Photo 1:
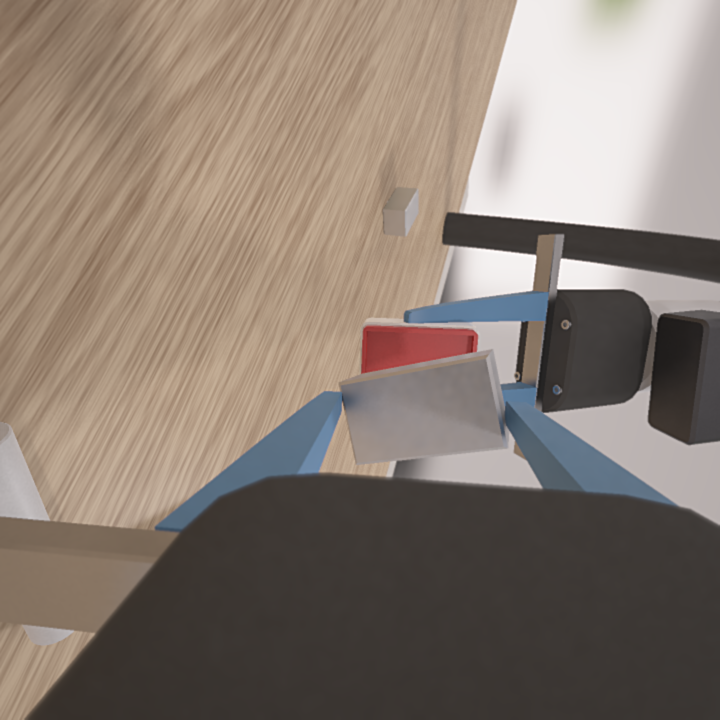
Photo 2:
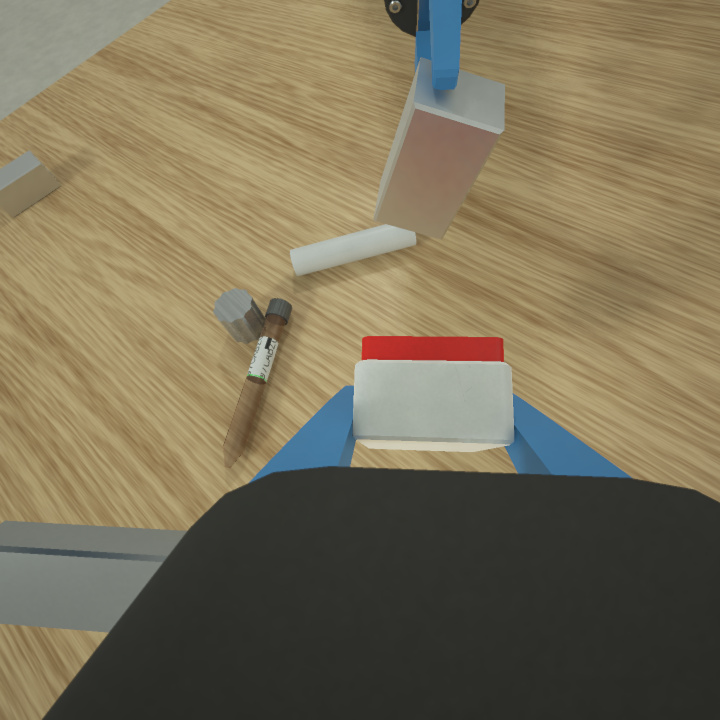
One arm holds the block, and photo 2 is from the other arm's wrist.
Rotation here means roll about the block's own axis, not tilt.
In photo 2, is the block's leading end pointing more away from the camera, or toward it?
toward

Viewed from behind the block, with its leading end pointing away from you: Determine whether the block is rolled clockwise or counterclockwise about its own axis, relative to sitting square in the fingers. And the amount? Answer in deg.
counterclockwise, 15 degrees

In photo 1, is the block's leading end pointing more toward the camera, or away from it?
away
